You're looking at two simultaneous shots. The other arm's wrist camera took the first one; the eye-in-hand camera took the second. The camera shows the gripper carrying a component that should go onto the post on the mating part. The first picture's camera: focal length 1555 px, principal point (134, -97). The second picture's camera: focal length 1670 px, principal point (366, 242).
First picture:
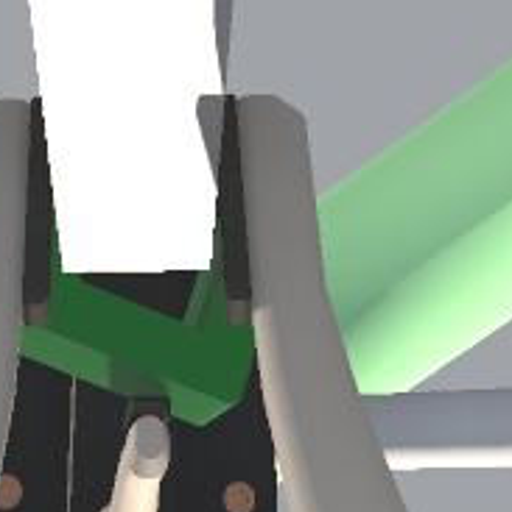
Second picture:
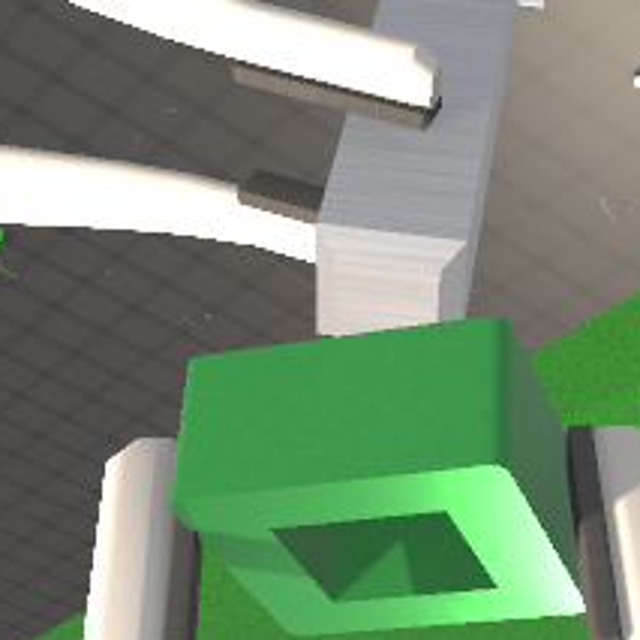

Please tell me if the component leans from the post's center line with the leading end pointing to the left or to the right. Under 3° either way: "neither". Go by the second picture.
left

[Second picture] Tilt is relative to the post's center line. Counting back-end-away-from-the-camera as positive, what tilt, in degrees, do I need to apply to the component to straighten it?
-13 degrees

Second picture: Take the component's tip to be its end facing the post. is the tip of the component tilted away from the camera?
no

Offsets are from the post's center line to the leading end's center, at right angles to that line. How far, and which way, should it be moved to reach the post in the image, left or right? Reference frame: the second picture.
2.6 mm left

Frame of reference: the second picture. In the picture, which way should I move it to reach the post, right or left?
left

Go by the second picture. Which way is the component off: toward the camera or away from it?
Toward the camera, 2.9 mm.

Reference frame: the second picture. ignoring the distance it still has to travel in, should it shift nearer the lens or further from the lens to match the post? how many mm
further from the lens, 2.9 mm

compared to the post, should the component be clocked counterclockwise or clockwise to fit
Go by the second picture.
clockwise

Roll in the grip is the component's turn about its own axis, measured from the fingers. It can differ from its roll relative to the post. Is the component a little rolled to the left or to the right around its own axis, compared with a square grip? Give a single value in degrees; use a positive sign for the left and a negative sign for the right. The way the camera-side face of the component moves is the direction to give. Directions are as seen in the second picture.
18

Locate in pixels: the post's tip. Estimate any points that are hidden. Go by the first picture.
(135, 211)

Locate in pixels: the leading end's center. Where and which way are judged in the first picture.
(161, 244)

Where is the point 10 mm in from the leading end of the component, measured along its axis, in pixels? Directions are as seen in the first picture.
(137, 270)

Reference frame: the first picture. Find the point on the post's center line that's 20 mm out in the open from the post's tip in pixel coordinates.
(136, 289)

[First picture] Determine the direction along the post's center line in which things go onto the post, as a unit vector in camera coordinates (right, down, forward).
[-0.01, -0.56, -0.83]

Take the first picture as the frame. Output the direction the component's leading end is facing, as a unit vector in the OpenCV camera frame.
[0.23, -0.46, -0.85]

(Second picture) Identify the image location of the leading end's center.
(394, 416)

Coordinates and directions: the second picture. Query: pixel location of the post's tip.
(386, 304)

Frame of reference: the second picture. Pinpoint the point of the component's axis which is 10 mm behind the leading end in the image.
(388, 535)

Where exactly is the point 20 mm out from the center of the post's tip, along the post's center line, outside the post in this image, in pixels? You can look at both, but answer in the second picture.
(346, 480)

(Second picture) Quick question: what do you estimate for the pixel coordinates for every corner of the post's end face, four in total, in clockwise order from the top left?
(335, 259), (440, 271), (435, 348), (334, 335)

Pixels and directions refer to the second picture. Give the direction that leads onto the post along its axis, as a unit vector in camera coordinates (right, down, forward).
[0.16, -0.64, 0.75]

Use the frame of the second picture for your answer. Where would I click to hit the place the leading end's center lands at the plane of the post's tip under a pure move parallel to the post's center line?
(420, 286)

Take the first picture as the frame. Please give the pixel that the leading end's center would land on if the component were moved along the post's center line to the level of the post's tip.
(162, 182)
